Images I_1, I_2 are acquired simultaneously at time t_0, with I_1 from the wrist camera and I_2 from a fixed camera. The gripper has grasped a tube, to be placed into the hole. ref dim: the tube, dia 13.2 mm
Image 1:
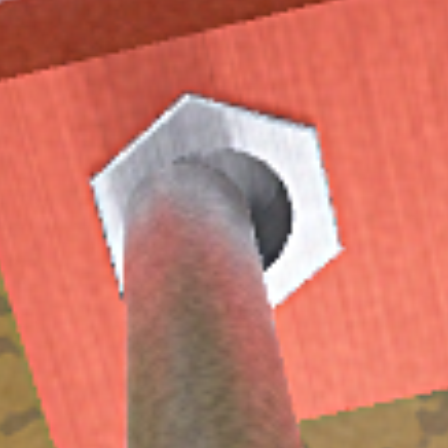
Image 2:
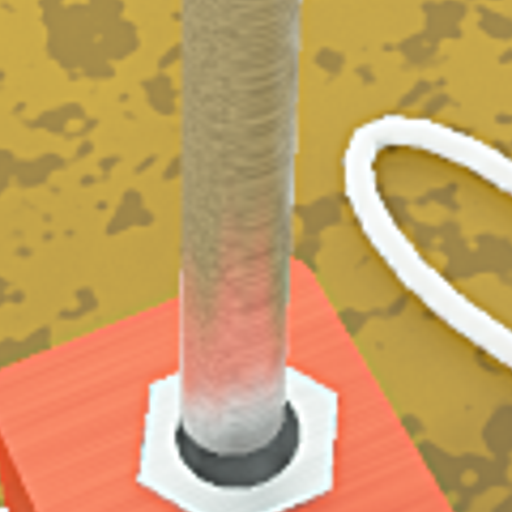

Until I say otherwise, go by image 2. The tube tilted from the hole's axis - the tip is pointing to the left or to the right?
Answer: Left
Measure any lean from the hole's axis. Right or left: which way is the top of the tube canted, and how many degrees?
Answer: Right, 4 degrees
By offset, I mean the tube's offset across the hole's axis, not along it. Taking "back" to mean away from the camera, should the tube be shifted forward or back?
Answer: forward
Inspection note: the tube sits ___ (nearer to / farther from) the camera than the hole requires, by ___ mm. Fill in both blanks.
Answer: Farther from, 3.1 mm
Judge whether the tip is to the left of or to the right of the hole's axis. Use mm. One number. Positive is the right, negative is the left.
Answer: -0.5
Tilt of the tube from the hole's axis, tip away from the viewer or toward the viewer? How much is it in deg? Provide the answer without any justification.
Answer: 0°
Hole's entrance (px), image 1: (217, 218)
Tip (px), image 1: (186, 222)
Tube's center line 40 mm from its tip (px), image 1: (205, 378)
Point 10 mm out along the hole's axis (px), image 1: (222, 257)
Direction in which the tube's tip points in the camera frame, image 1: [0.00, -0.35, 0.94]
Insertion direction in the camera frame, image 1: [0.00, -0.41, 0.91]
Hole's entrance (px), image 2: (238, 434)
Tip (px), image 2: (232, 410)
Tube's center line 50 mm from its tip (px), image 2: (238, 149)
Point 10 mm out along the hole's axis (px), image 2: (233, 386)
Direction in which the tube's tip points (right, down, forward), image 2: [-0.02, 0.77, 0.64]
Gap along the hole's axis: 0.6 mm
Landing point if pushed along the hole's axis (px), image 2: (232, 413)
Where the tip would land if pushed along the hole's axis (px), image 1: (186, 220)
